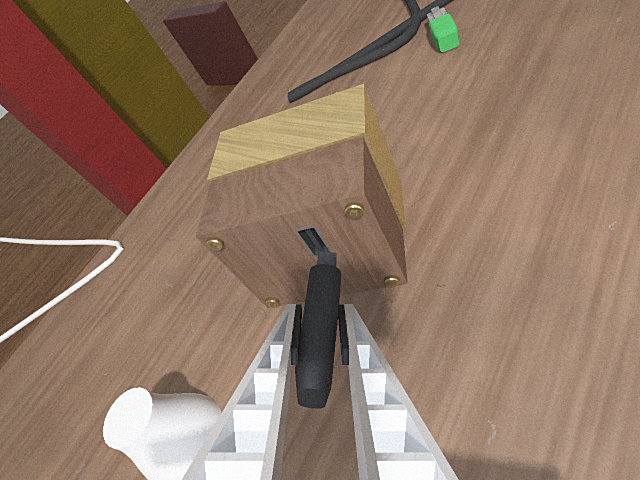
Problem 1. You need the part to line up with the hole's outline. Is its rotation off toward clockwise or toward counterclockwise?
It's off toward clockwise.
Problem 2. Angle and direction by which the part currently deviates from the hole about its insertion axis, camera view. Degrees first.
22.6° clockwise
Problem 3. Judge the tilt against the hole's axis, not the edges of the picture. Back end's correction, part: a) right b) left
a
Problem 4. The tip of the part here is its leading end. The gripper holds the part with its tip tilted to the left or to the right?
The tip is tilted to the right.
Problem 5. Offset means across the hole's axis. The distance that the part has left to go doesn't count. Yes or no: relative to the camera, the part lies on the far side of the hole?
No
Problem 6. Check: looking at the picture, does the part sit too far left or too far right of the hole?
Too far right
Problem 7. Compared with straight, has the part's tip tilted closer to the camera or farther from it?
Farther from the camera.
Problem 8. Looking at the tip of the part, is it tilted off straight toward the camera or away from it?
Away
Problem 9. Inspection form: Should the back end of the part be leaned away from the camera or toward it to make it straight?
The back end should be leaned 1.7° away from the camera.
